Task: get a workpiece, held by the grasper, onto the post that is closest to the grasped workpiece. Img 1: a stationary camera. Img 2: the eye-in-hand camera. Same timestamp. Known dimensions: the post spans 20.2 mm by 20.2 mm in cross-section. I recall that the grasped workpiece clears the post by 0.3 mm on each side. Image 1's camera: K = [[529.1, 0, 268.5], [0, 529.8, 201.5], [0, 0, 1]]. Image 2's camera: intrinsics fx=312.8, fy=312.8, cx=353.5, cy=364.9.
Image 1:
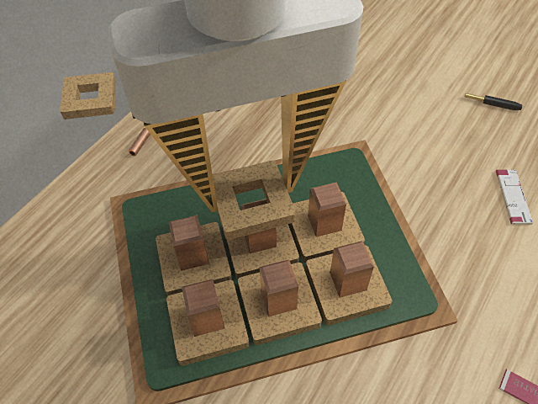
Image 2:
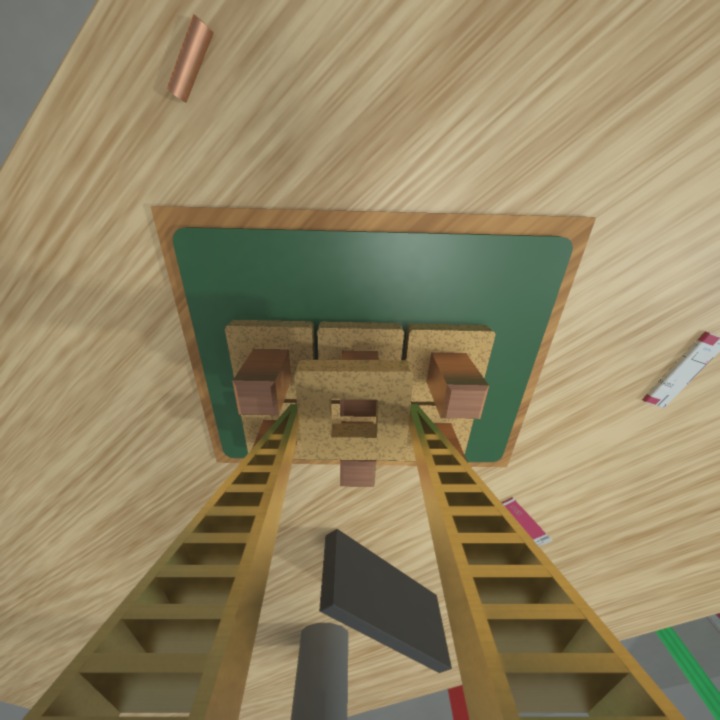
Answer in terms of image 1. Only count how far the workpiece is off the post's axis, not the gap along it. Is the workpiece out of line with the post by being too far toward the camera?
No
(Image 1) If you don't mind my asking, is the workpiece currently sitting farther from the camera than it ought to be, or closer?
farther
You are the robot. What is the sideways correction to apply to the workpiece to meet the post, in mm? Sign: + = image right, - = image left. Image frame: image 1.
+4 mm
